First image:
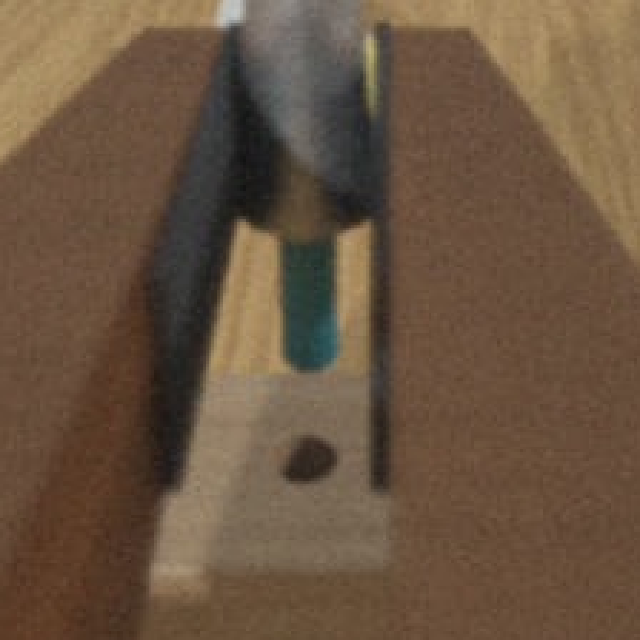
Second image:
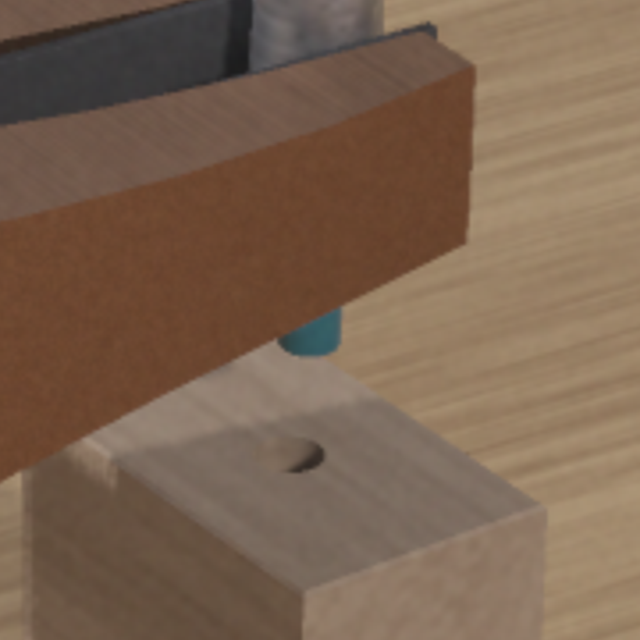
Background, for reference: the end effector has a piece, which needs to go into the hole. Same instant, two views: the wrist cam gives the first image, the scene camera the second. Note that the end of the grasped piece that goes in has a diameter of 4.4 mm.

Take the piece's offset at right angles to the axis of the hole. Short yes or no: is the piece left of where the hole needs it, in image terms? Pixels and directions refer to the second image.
No
